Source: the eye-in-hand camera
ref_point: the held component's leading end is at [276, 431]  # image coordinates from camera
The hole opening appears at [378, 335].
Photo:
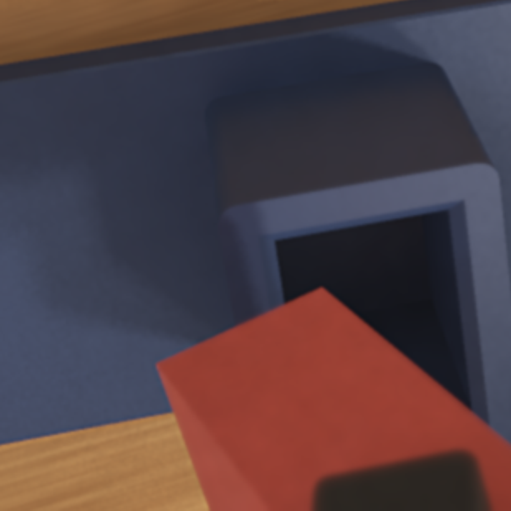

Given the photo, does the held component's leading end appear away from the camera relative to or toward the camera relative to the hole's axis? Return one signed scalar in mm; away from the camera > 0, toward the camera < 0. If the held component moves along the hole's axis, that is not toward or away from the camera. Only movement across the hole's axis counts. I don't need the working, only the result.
0
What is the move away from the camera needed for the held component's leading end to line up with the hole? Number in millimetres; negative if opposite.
0
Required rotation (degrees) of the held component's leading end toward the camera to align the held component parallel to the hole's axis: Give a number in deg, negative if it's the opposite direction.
+7
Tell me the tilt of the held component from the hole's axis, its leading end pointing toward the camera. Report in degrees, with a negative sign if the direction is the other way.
-7
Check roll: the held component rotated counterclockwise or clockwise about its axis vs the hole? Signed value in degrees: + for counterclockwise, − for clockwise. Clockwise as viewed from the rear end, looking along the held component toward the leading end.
+8
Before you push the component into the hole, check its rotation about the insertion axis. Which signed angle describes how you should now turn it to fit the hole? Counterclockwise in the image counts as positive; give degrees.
-8°
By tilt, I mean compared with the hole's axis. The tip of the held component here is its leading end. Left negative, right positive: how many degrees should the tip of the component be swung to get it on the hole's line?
15°
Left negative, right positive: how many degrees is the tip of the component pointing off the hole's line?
-15°
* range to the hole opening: 18.3 cm
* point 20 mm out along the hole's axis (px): [407, 439]
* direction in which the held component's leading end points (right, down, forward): [-0.40, -0.14, 0.91]
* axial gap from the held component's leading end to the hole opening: 13 mm
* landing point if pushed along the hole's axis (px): [266, 364]
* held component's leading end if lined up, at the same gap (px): [396, 400]
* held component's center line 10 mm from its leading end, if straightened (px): [285, 489]
